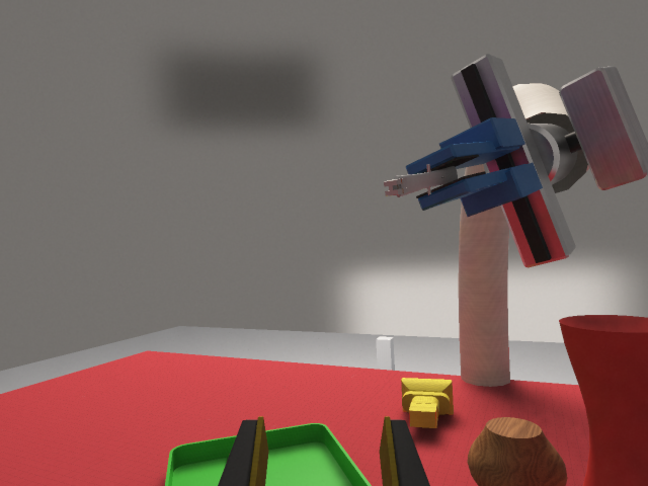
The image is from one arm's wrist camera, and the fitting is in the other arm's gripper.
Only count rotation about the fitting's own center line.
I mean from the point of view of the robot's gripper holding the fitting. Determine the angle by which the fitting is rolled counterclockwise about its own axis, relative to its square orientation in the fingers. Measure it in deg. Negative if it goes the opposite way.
14.6
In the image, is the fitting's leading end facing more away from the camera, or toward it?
Toward
